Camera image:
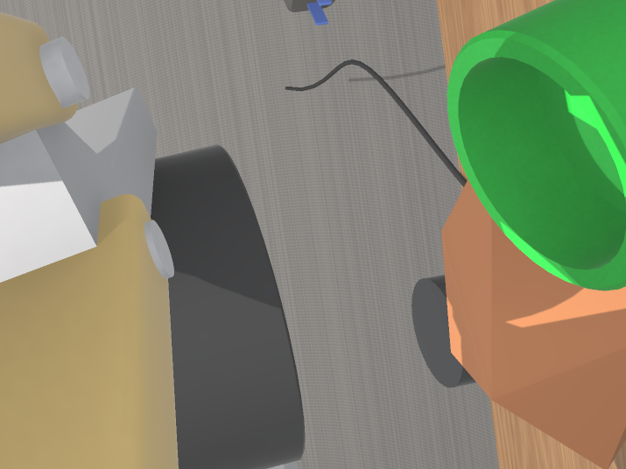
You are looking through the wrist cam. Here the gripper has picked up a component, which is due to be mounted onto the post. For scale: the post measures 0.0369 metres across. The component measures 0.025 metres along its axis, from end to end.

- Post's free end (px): [532, 164]
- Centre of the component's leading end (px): [254, 297]
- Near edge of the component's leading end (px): [277, 284]
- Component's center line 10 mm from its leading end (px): [179, 315]
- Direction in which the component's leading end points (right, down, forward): [0.97, -0.23, 0.07]
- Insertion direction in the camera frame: [0.90, -0.41, 0.14]
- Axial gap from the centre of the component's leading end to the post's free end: 40.0 mm
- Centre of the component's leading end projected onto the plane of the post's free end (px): [513, 170]
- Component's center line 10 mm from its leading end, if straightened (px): [185, 330]
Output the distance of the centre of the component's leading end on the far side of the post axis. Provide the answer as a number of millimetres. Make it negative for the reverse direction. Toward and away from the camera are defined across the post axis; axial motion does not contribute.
4.8
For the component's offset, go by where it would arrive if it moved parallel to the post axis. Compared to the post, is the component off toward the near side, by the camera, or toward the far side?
Toward the far side, 4.8 mm.
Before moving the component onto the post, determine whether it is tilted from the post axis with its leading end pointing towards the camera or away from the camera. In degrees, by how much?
Towards, 1°
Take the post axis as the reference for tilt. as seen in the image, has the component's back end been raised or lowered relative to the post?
it's been raised.
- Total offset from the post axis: 4.8 mm
